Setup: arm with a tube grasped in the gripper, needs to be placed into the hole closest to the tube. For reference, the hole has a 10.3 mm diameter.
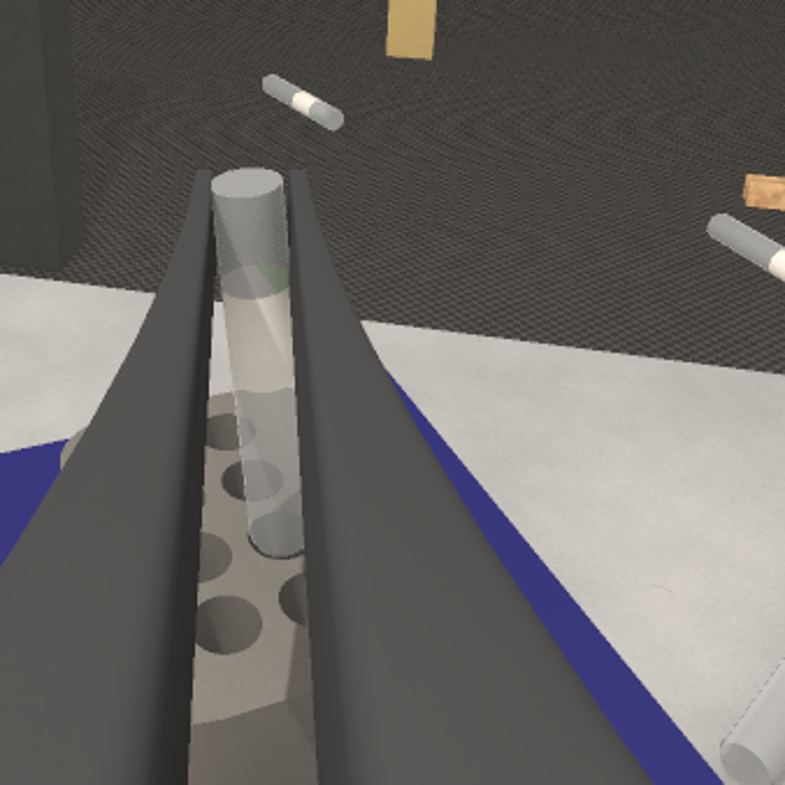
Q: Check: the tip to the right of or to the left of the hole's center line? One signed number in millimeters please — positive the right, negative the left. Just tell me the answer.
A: 0.1

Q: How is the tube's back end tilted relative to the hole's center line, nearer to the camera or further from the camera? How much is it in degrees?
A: 1° further

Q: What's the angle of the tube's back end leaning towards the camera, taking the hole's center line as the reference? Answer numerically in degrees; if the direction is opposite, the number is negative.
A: -1

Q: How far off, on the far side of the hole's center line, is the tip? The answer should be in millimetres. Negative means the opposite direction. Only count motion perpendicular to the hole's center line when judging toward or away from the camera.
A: -0.7

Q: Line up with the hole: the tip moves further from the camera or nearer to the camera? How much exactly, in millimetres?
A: 0.7 mm further

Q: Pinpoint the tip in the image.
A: (281, 535)

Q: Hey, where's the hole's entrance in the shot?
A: (280, 535)

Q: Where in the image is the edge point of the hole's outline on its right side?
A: (314, 535)

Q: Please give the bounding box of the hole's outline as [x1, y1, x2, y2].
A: [247, 511, 314, 559]

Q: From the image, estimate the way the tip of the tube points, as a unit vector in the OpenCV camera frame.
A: [0.09, 0.92, 0.38]

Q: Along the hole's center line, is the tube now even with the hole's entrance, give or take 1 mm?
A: yes

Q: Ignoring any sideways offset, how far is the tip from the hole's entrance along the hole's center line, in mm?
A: 0.5 mm

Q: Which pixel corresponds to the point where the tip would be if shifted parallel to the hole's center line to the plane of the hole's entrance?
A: (281, 538)

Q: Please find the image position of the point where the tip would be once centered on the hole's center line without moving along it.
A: (281, 532)
